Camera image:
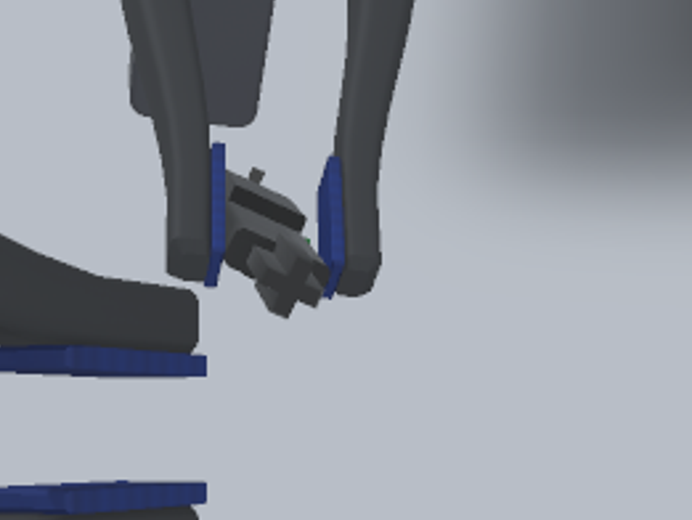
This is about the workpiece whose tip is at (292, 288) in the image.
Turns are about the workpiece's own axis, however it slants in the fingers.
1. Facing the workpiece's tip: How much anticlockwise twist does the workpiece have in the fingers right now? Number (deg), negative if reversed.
-19
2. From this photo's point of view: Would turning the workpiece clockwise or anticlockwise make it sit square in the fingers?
Anticlockwise
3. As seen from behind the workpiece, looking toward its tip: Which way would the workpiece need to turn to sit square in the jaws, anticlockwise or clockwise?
Clockwise
